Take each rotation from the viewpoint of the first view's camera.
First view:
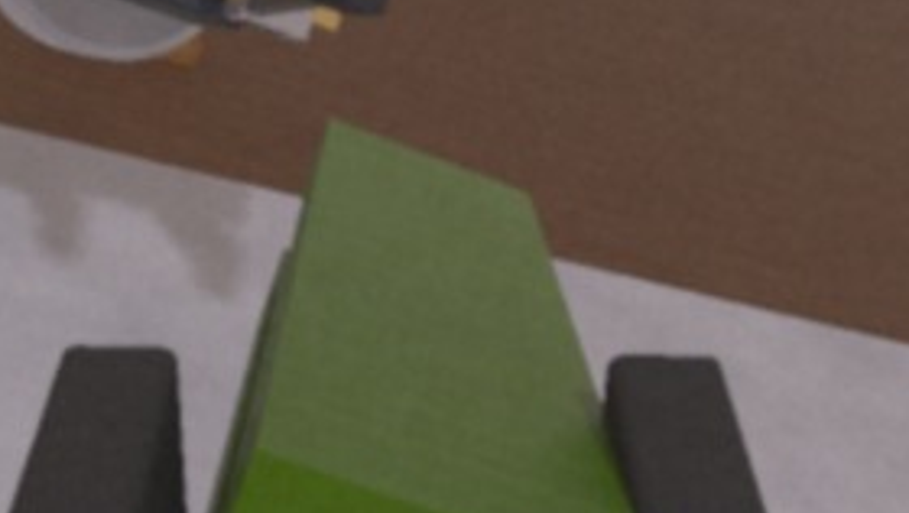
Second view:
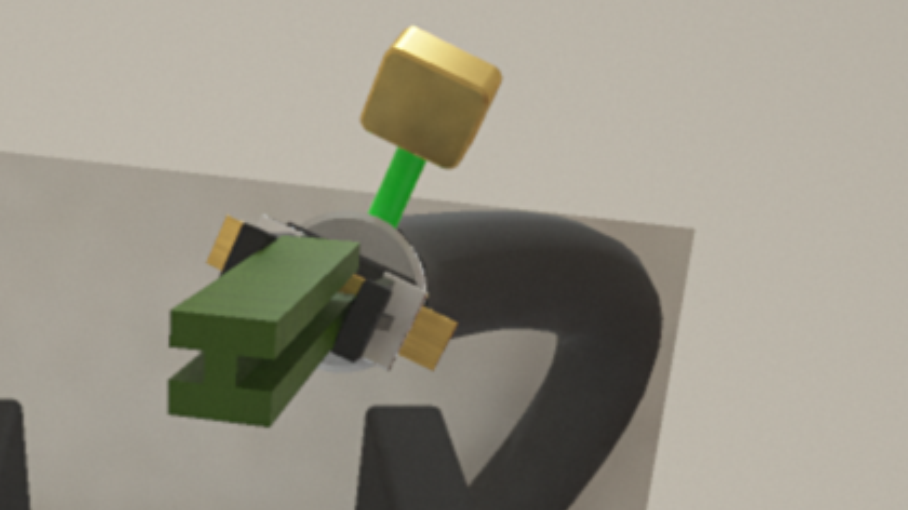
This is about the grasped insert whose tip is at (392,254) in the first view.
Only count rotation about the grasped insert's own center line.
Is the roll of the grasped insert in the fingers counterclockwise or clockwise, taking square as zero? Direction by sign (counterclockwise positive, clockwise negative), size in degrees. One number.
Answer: -20
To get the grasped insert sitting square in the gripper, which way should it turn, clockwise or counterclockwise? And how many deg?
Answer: Counterclockwise, 20°
